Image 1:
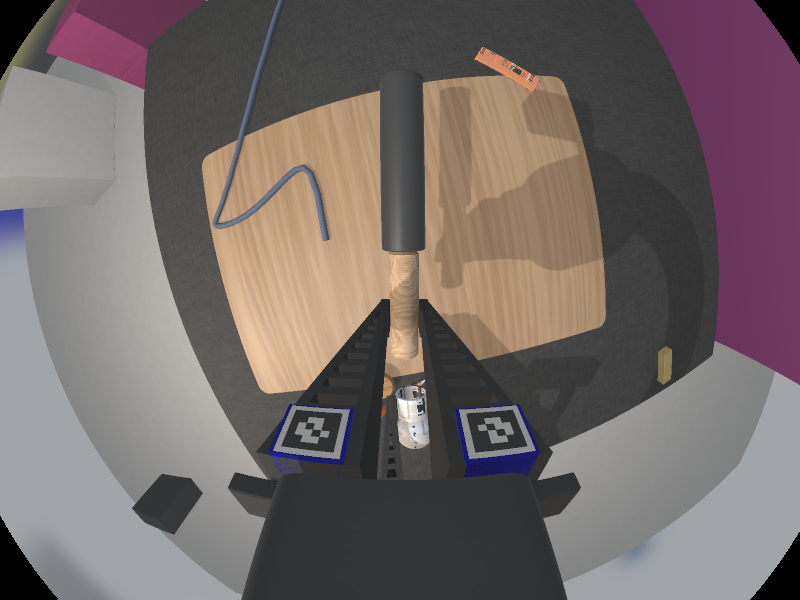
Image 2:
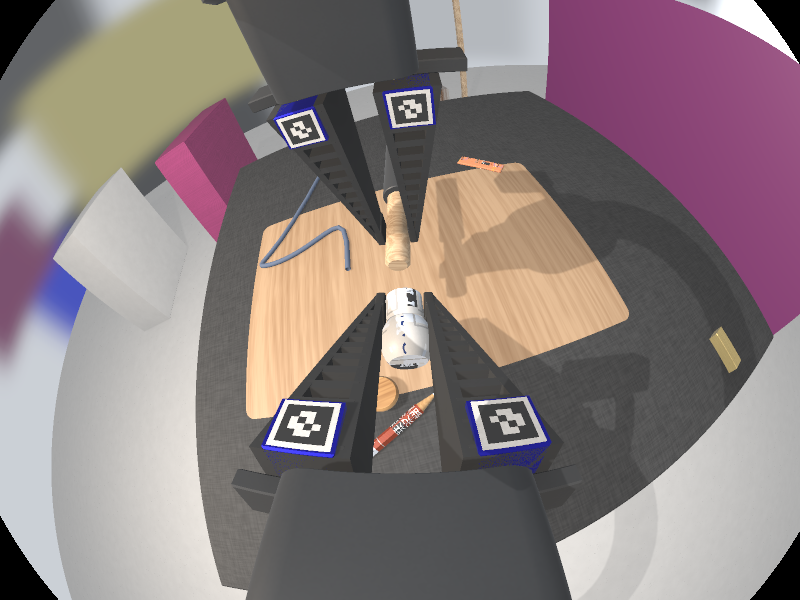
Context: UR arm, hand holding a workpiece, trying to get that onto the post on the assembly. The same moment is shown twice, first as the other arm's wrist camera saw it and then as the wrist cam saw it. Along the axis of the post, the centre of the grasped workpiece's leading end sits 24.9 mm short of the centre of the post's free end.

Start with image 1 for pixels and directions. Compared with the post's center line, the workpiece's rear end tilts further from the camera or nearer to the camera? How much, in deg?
nearer, 7 degrees

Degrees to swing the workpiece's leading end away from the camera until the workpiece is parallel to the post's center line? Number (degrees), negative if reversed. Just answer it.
-7

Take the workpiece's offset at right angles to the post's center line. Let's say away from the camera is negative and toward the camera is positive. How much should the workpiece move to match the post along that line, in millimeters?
-3 mm

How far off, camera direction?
3 mm too close to the camera.
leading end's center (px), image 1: [411, 392]
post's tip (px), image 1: [404, 355]
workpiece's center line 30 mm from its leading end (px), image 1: [415, 430]
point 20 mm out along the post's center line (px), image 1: [405, 383]
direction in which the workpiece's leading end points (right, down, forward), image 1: [-0.09, -0.98, -0.18]
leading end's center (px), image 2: [403, 298]
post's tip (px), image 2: [397, 265]
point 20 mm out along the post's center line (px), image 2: [397, 294]
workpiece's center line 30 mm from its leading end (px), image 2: [407, 346]
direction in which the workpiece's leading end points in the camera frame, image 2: [-0.07, -0.82, 0.57]
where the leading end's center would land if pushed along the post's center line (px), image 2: [403, 261]
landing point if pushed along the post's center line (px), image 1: [411, 358]

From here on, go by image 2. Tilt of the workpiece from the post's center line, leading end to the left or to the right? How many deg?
left, 3 degrees
